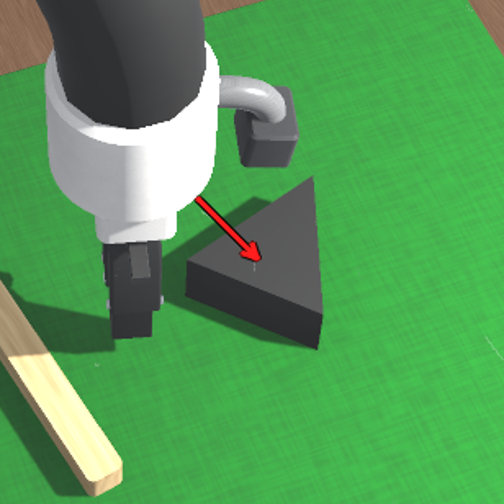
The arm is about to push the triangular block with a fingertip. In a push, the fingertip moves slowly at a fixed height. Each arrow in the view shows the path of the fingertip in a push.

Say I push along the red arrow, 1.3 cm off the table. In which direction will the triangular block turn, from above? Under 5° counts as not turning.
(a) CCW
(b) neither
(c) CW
b
